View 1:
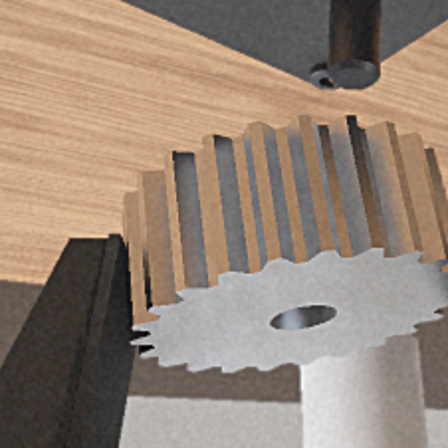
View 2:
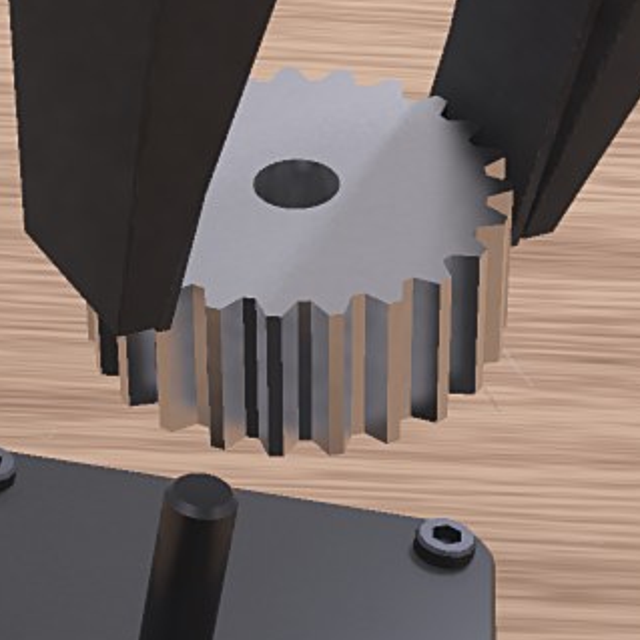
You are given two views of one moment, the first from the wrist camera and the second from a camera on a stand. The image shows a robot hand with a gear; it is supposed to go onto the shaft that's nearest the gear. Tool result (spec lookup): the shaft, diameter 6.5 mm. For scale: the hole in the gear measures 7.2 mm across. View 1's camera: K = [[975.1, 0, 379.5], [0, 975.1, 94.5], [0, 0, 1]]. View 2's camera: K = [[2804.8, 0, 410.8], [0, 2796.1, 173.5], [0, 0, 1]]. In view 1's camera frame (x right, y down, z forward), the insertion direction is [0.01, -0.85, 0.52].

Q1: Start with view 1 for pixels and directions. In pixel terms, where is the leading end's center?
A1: (284, 195)
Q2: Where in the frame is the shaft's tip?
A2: (353, 79)
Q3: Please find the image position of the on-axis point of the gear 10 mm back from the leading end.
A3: (297, 279)
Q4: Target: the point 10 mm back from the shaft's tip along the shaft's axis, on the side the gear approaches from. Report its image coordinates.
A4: (351, 153)
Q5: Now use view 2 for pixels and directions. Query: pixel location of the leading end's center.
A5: (297, 320)
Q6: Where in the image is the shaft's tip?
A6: (202, 490)
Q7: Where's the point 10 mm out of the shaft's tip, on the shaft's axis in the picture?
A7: (220, 394)
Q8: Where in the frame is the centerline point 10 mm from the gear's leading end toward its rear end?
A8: (296, 225)
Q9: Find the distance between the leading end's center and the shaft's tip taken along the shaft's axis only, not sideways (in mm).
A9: 15.3 mm
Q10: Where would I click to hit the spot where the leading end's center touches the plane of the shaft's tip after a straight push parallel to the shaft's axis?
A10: (269, 466)
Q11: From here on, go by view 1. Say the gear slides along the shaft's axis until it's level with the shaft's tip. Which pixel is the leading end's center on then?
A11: (291, 80)
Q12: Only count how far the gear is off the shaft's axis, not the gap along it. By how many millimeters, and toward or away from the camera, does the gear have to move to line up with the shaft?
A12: 0.9 mm toward the camera.
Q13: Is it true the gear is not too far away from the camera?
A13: No
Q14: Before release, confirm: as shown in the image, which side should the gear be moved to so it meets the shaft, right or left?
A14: Right
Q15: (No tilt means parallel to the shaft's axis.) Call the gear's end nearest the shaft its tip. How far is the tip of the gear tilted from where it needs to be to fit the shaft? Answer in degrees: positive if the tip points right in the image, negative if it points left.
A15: -11°
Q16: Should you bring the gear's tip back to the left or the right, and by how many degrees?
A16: The right, 11°
